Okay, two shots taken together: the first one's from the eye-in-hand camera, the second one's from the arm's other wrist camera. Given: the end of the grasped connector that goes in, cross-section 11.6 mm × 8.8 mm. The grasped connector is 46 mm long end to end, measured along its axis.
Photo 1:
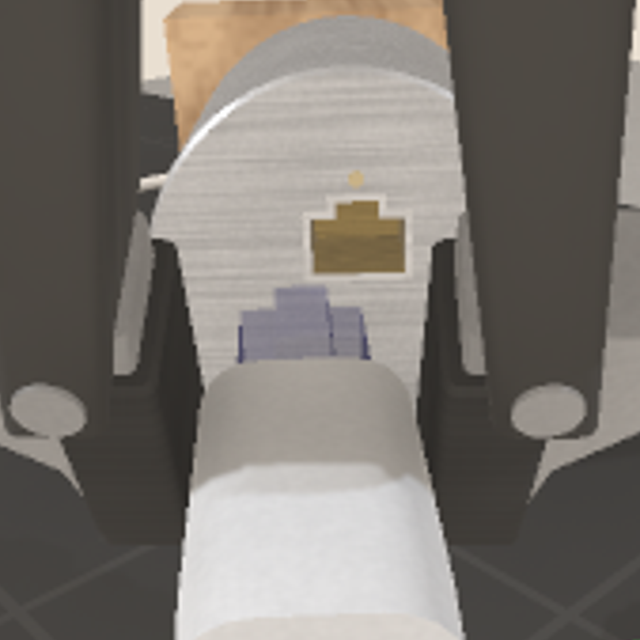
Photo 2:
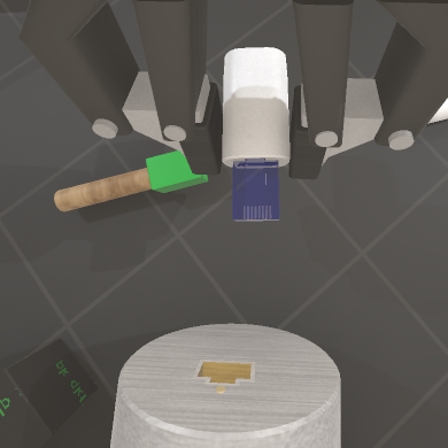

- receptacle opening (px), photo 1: (358, 246)
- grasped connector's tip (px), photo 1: (301, 338)
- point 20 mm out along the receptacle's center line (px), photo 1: (360, 306)
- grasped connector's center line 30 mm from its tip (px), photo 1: (312, 525)
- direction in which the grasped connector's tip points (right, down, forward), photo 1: [-0.06, -0.62, 0.79]
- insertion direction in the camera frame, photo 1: [0.01, -0.59, 0.81]
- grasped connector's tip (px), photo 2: (256, 220)
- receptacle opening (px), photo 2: (225, 369)
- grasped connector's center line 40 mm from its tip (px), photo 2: (255, 78)
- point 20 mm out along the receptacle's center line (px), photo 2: (231, 283)
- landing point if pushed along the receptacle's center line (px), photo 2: (248, 379)
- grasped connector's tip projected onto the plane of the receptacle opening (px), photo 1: (312, 220)
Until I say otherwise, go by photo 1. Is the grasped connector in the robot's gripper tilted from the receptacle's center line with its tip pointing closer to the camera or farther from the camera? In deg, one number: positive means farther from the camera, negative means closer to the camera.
-2
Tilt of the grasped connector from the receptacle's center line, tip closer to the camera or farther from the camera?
closer
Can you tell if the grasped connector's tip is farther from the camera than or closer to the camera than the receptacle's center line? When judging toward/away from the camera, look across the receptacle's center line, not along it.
closer
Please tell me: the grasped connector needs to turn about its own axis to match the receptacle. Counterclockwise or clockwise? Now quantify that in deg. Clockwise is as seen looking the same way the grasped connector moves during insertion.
counterclockwise, 2 degrees
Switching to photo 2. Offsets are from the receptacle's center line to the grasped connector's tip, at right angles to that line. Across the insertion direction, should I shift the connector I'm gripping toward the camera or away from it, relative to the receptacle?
I should shift it away from the camera.
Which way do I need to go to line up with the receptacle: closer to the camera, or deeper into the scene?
Deeper into the scene.
